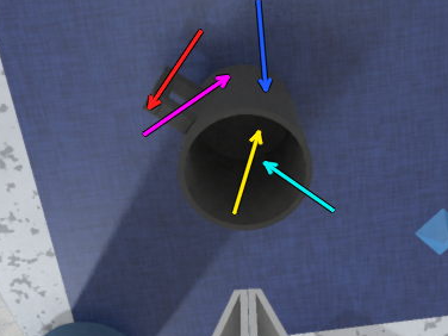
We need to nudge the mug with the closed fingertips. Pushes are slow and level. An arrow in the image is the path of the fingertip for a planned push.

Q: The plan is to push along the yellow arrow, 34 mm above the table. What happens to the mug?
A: It slides, and turns counterclockwise by about 25° (seen from above).
